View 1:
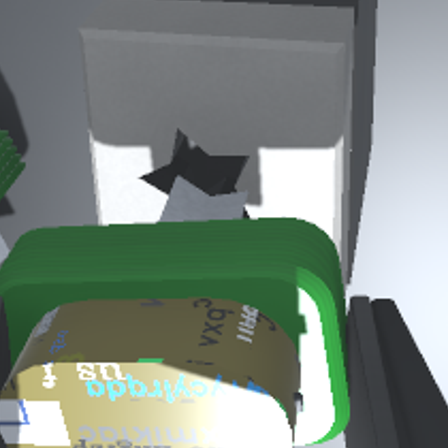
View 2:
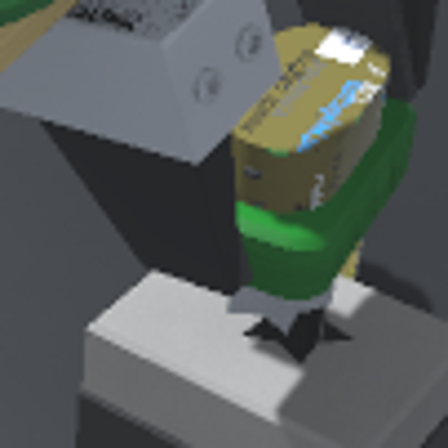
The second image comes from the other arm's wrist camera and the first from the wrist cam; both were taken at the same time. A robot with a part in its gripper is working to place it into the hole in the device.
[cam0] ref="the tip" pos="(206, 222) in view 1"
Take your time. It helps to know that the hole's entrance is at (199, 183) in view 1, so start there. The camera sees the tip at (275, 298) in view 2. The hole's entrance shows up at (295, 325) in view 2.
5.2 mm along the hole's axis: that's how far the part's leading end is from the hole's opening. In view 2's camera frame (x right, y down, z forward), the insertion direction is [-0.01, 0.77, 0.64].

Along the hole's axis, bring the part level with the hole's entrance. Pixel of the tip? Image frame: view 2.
(271, 323)
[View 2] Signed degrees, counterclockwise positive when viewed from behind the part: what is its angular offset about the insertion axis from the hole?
+8
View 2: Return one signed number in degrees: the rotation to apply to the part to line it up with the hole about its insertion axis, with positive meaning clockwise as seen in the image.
8
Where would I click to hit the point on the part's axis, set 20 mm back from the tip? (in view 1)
(178, 310)
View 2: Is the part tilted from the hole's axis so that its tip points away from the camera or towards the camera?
Away
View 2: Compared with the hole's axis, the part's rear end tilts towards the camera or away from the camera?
Towards
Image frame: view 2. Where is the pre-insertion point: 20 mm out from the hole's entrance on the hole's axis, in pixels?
(311, 224)
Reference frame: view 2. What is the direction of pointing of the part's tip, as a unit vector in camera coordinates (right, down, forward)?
[0.01, 0.73, 0.68]
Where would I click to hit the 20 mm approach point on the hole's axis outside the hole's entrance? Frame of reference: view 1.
(163, 265)
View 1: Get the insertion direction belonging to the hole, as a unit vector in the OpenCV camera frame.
[0.26, -0.41, 0.87]
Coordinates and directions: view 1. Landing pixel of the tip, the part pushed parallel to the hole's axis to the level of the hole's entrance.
(214, 203)
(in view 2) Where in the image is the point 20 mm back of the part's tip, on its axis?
(288, 199)
